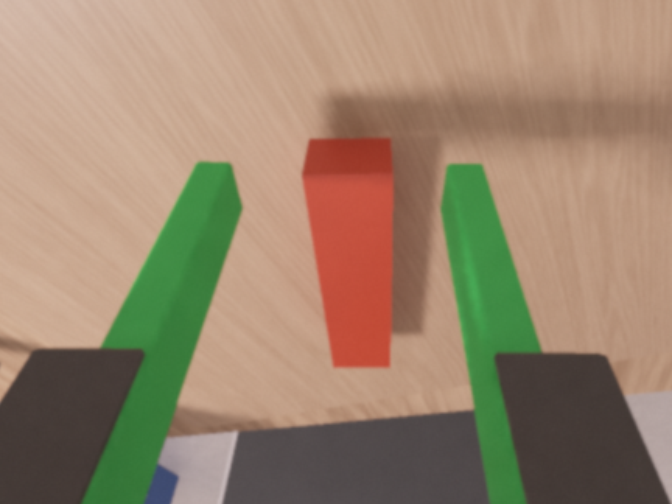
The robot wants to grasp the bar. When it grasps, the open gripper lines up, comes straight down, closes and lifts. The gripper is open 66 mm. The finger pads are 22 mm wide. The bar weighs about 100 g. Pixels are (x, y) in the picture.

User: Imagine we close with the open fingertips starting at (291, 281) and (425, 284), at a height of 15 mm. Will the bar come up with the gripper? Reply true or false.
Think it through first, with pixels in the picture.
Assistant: Way in: clear.
The fingers overlap it by 7 mm from their tips.
Width at the pads: 34 mm
Once gripped, the pads press on it head-on.
Weight: about 100 g
Center of mass: (356, 273), 1 mm horizontally from the middle of where it's gripped
The pads can hold that.
Answer: true
